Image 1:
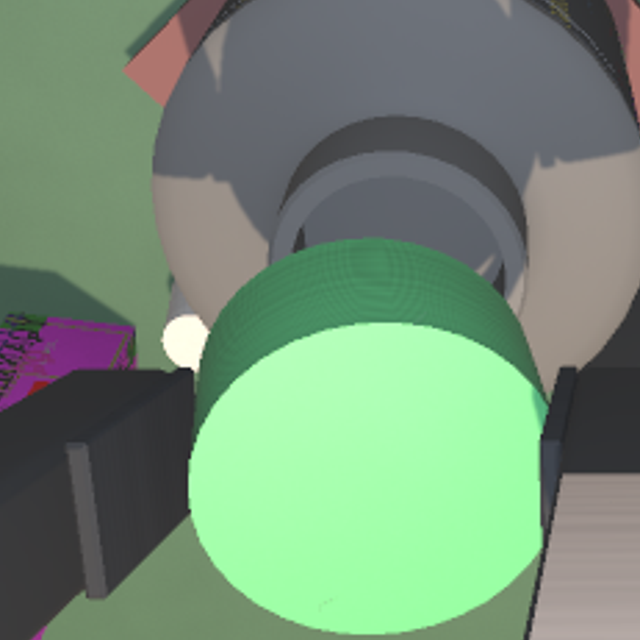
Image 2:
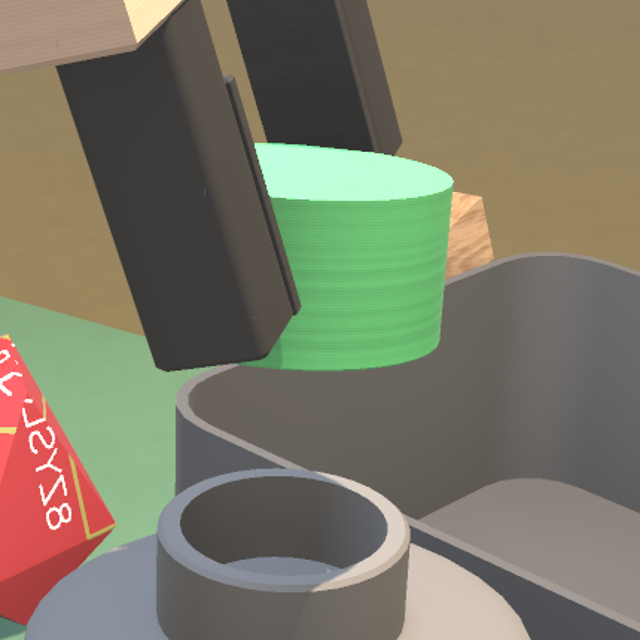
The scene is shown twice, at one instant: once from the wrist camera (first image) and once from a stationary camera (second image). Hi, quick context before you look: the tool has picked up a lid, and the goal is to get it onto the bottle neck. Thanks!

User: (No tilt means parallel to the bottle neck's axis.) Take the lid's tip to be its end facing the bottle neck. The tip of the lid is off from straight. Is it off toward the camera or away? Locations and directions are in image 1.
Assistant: away
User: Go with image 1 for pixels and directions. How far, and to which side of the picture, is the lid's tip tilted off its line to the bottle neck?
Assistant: 8° to the left
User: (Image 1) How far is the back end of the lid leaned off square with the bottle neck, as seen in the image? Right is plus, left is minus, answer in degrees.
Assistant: 8°
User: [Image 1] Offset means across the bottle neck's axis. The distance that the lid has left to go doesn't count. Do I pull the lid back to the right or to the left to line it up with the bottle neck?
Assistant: right
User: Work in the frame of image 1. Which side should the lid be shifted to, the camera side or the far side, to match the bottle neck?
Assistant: The camera side, 1 mm.
